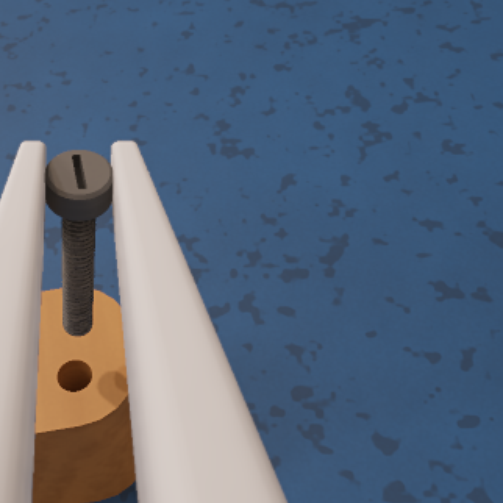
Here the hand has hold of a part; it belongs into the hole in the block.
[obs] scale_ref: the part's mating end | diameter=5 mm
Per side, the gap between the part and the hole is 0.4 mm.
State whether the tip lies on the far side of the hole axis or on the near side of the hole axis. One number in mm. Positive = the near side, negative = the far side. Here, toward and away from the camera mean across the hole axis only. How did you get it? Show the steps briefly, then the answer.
Tip at (77, 324), hole at (74, 375)
Gap along the axis ≈ 9.1 mm
Pushed straight in, it lands at (84, 356)
Its miss has a component of 16.2 px to the far side
Scale that way ≈ 5.28 px/mm
Offset = 16.2 / 5.28 = 3.1 mm
Answer: -3.1
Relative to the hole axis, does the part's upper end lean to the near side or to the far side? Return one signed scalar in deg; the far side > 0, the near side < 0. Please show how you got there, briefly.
If it were straight, the part would be seen about 36° from end-on
It's seen about 35° from end-on
Its upper end leans 36 - 35 = 1° to the near side, so its tip points to the far side
Answer: -1
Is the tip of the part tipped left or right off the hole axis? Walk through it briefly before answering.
Tip at (77, 324)
30 mm back along its center line: (78, 198)
If it were straight, that would be at (49, 198)
The difference has a component of 28.9 px right
At about 7.11 px/mm, that's 28.9 / 7.11 = 4.1 mm
Its upper end leans asin(4.1 / 30) = 8° that way, so its tip points left
Answer: left
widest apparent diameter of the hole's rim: 36 px
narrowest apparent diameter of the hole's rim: 31 px
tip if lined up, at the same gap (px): (66, 343)
